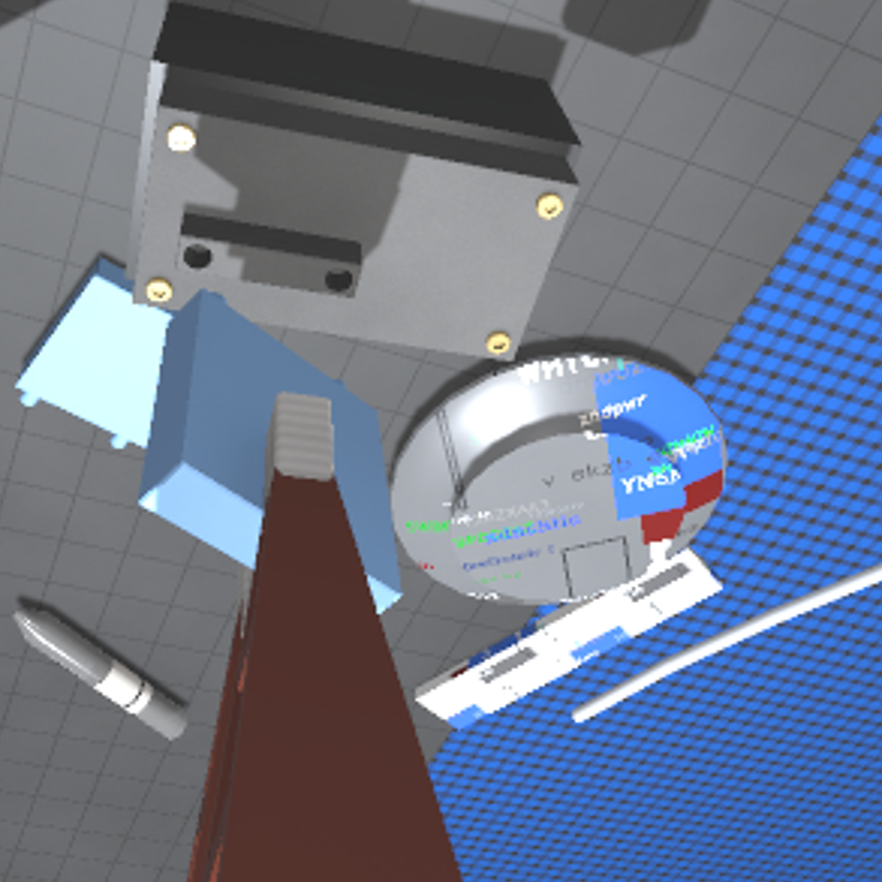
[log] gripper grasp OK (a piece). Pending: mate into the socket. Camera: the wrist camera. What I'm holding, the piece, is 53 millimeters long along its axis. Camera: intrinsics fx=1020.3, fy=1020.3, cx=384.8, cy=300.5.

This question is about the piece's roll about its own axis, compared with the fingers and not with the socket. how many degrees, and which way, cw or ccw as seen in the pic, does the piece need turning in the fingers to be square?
31° ccw
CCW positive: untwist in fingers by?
+31°
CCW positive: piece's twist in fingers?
-31°
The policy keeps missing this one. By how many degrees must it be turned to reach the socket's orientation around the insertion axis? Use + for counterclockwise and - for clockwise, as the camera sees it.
31°
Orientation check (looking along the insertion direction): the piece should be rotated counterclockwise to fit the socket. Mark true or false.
True
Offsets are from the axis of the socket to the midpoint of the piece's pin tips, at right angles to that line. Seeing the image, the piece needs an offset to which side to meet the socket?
The left
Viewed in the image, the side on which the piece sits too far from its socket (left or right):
Right
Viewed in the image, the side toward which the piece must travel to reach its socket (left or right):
Left
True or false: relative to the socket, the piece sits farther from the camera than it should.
True
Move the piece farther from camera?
No
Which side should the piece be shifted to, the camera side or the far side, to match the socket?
The camera side, 1.1 mm.
